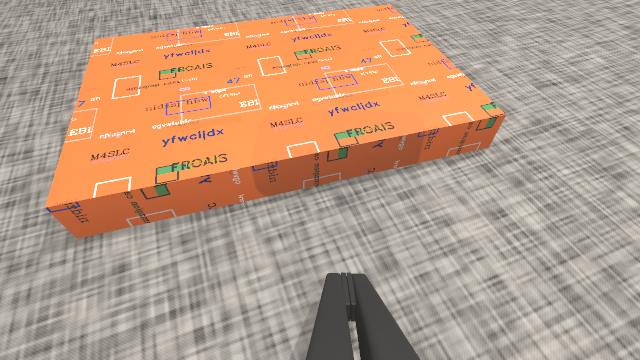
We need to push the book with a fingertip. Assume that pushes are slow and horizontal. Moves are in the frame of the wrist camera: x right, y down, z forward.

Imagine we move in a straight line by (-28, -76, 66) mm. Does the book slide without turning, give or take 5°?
Yes.

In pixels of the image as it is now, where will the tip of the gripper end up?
(286, 109)

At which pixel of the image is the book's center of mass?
(277, 89)
